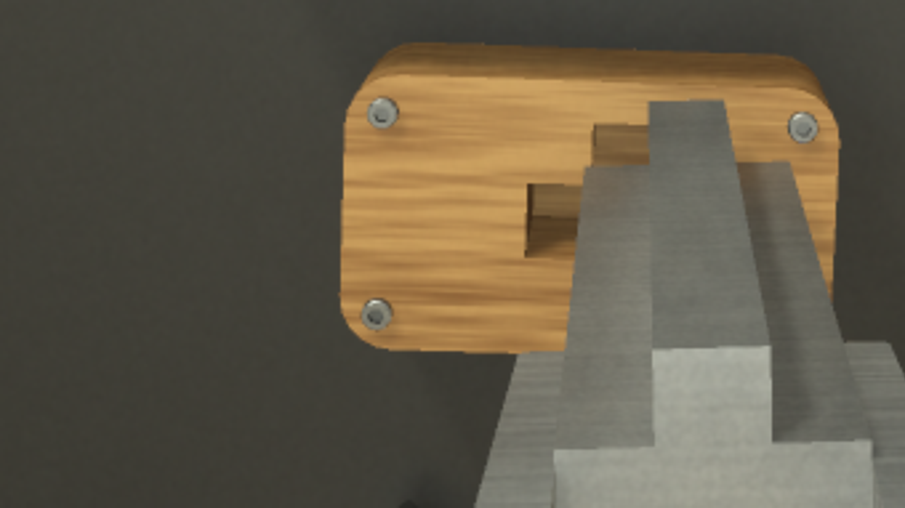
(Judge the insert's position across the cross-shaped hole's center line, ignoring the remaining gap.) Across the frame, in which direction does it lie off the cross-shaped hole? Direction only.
right

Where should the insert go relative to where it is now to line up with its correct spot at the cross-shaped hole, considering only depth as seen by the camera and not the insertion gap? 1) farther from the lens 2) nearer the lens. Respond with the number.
1

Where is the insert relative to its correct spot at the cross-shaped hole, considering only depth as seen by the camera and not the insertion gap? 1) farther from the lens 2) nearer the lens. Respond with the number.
2

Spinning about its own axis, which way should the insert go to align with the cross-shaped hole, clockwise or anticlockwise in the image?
It should go clockwise.

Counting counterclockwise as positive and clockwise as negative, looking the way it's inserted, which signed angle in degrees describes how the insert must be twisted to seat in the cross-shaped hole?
-4°
